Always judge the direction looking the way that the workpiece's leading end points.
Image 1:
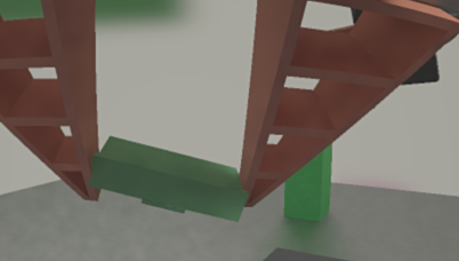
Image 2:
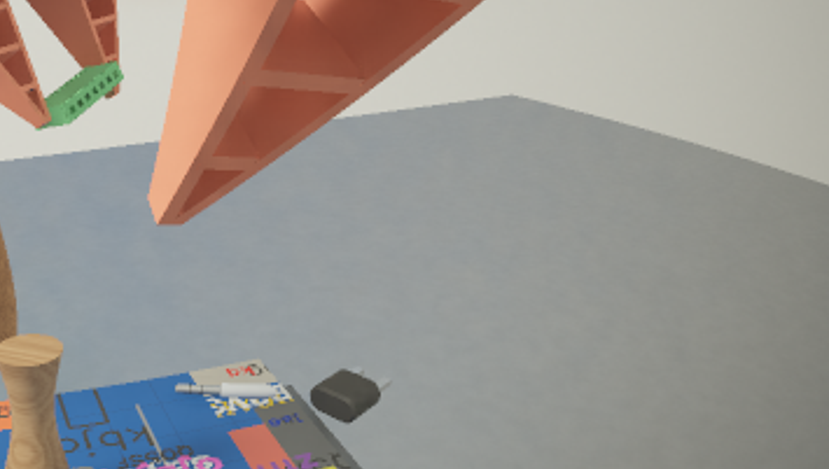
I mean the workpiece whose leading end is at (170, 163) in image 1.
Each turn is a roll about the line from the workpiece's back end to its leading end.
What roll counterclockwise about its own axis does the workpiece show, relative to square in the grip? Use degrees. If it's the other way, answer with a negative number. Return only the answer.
-13
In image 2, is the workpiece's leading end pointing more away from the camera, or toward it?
toward
